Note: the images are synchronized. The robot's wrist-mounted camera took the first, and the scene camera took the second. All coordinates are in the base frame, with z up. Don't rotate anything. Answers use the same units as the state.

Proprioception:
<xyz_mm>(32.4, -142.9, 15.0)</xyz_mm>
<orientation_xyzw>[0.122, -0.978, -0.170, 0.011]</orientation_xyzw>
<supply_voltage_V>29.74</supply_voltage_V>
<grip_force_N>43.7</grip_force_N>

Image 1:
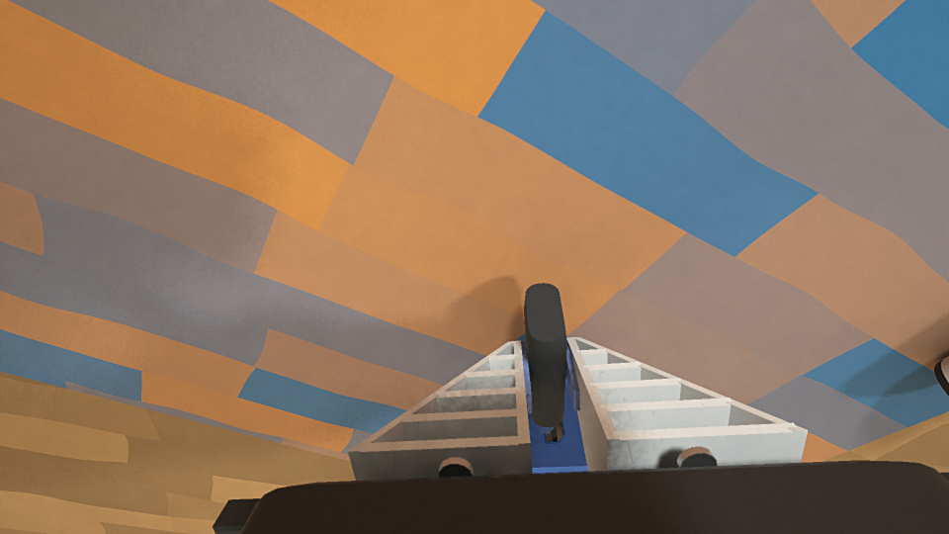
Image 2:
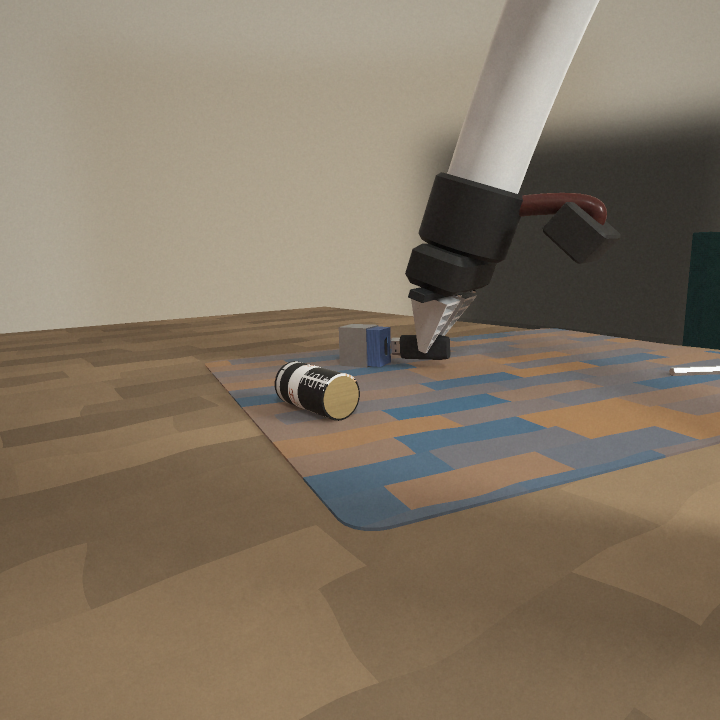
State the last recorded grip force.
43.7 N

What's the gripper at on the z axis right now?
15.0
